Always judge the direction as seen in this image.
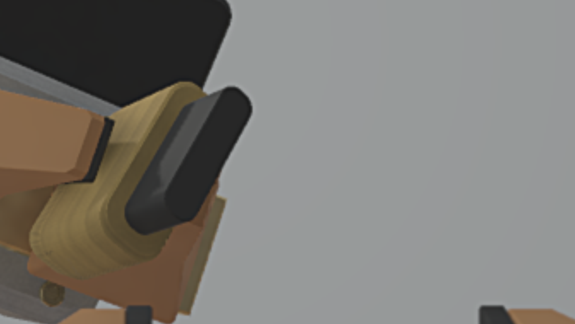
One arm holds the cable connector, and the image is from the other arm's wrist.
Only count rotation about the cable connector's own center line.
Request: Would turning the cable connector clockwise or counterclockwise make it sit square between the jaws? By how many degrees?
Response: counterclockwise, 17°
